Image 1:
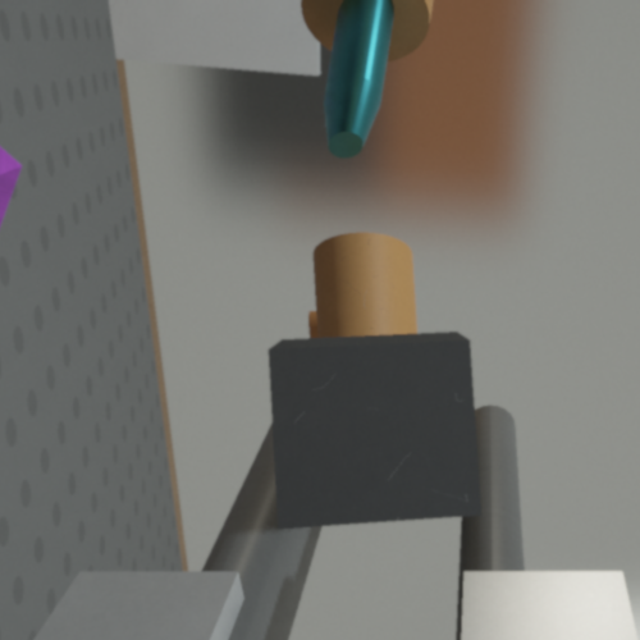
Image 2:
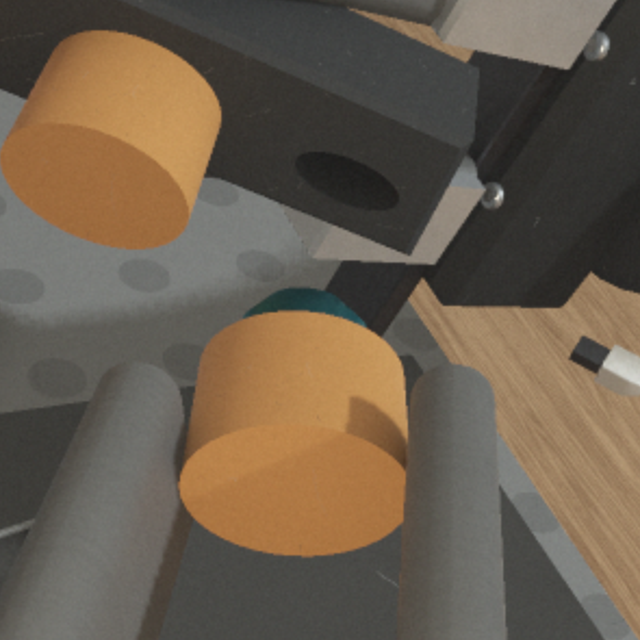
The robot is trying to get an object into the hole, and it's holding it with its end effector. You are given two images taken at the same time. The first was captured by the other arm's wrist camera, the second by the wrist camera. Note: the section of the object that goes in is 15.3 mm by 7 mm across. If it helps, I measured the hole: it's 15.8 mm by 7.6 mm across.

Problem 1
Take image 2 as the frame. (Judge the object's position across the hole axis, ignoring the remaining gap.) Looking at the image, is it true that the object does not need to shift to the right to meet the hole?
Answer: No
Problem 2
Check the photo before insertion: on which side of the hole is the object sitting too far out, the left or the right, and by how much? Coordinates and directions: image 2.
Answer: The left, 2 mm
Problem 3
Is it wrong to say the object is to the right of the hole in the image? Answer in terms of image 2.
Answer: Yes
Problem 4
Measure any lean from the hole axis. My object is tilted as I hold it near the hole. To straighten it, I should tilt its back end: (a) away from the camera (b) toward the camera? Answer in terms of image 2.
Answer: a
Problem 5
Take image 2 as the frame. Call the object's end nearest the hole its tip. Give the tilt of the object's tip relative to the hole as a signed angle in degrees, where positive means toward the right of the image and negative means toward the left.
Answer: -4.5°
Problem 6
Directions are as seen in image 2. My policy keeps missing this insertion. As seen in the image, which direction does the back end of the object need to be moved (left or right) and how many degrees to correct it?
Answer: Left, 4.5 degrees
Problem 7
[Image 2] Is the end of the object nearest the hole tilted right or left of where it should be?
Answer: left
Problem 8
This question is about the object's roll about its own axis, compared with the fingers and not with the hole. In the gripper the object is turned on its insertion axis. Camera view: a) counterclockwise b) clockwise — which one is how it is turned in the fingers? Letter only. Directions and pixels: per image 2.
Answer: b
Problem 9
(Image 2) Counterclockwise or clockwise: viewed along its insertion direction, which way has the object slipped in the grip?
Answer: It has slipped clockwise in the grip.
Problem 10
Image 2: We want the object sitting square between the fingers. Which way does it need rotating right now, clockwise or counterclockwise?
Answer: It needs rotating counterclockwise, by 7.5°.
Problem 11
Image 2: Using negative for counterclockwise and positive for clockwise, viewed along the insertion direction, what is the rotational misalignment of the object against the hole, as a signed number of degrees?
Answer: -17.0°
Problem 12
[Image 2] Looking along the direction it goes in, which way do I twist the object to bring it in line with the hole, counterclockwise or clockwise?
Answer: Twist it 17.0° clockwise.
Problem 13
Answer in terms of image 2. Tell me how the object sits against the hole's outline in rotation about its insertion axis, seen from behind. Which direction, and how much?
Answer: Counterclockwise, 17.0 degrees
